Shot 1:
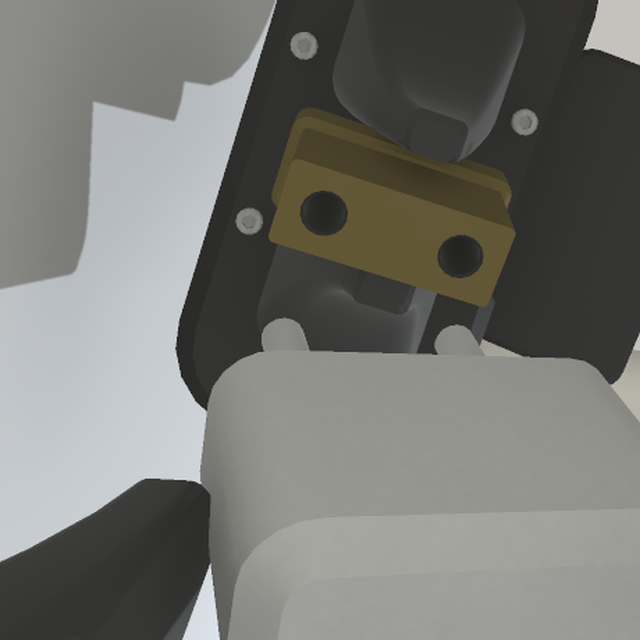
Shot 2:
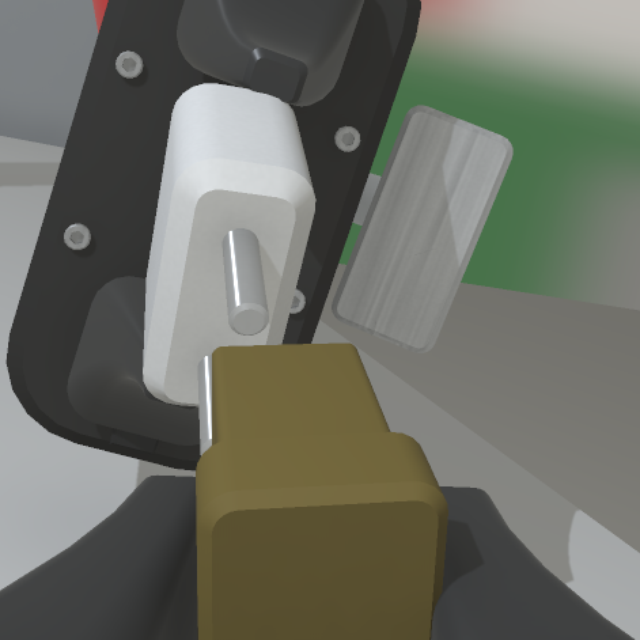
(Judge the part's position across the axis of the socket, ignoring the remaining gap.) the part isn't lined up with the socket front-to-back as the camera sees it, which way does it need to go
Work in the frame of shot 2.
forward, toward the camera
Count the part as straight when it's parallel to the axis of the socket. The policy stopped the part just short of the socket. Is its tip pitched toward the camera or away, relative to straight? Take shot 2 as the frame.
Its tip is pitched away from the camera.
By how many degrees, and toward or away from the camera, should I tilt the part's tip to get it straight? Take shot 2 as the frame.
14 degrees, toward the camera.
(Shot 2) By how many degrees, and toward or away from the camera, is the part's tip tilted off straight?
14 degrees, away from the camera.
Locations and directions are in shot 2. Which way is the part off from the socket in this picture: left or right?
left
